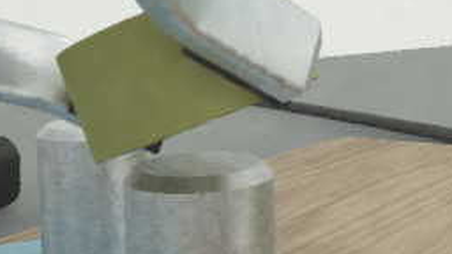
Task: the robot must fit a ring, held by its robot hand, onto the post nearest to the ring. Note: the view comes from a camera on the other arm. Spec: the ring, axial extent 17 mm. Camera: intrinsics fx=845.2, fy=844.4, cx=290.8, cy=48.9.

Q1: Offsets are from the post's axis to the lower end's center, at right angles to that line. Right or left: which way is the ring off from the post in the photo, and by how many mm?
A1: Right, 1.9 mm
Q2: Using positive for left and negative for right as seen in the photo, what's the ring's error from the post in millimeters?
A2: -1.9 mm
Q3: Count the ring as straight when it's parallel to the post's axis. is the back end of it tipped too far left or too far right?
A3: left
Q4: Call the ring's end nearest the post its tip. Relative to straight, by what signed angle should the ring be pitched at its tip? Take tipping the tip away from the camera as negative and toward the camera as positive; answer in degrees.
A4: -8°
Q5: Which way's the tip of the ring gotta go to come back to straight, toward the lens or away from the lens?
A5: Away
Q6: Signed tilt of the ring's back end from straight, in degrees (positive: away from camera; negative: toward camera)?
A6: +8°
